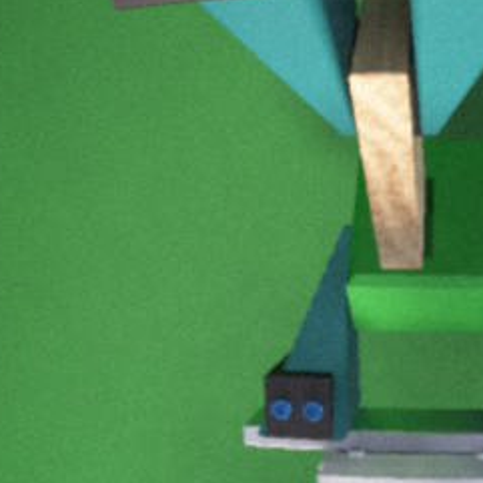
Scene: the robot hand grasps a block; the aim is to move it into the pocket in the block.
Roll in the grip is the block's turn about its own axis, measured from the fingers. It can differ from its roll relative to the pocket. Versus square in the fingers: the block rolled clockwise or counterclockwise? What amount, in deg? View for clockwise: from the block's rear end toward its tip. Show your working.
Across its tip, its midline runs from (384, 223) to (423, 223)
Square in the fingers, that would run from (384, 223) to (423, 223)
So it's rolled about 0°
So: 0 degrees

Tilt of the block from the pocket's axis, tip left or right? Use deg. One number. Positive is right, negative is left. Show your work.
Tip at (404, 223)
30 mm back along its center line: (391, 110)
If it were straight, that would be at (399, 111)
The difference has a component of 7.5 px left
At about 6.42 px/mm, that's 7.5 / 6.42 = 1.2 mm
Its rear end leans asin(1.2 / 30) = 2° that way, so its tip points right
So: +2

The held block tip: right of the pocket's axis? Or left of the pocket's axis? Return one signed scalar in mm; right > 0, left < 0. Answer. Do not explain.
-1.3

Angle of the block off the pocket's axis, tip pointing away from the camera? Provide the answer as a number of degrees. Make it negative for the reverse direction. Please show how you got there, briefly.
Tip at (404, 223)
30 mm back along its center line: (391, 110)
If it were straight, that would be at (399, 111)
The difference has a component of 0.7 px away from the camera
At about 4.47 px/mm, that's 0.7 / 4.47 = 0.2 mm
Its rear end leans asin(0.2 / 30) = 0° that way
So: 0

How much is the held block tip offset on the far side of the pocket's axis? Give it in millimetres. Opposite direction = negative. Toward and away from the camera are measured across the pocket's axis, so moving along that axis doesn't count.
-22.9

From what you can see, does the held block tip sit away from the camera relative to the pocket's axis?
no

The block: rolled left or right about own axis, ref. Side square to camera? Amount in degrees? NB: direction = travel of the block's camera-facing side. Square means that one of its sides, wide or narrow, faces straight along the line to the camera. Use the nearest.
left, 7 degrees
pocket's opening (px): (409, 215)
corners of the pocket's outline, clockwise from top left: (389, 176), (434, 177), (432, 258), (383, 257)
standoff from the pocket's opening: 28.5 mm
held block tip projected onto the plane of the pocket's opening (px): (407, 296)
